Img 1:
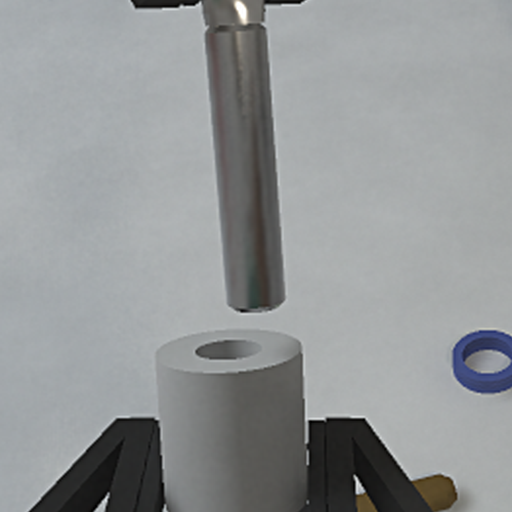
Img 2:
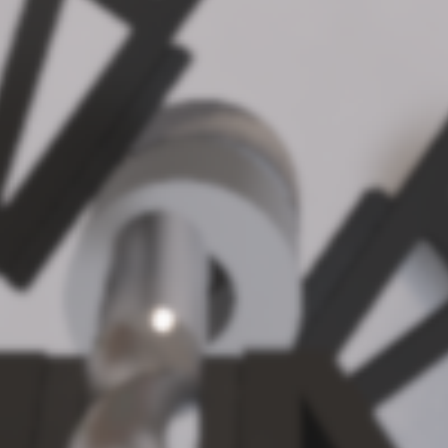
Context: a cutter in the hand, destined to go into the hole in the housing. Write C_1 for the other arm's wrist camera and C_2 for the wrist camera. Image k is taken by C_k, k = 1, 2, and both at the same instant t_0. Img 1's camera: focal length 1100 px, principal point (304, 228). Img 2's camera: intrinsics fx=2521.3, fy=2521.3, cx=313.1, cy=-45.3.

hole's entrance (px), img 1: (228, 349)
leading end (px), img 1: (256, 306)
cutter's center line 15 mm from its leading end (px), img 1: (245, 164)
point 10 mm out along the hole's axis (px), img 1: (223, 259)
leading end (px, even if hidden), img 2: (159, 255)
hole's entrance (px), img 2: (182, 299)
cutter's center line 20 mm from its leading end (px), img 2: (150, 330)
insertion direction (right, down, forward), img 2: [-0.01, -0.09, 1.00]
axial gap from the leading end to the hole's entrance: 5 mm
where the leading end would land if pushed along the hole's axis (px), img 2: (163, 238)
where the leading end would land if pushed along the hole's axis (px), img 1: (259, 355)
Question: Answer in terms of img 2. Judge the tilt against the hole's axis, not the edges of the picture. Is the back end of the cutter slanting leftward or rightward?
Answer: It slants rightward.
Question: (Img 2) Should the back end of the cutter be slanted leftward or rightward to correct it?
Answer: It should be slanted leftward.
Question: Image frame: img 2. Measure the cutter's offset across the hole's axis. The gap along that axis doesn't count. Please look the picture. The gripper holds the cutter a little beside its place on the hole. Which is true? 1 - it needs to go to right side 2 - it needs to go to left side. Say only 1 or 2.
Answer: 1
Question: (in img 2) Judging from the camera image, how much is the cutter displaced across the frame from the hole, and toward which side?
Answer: 1 mm toward the left
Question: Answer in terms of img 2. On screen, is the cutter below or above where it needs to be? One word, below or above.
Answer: above
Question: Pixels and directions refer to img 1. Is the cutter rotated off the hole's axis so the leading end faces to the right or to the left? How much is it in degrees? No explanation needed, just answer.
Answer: 1° right
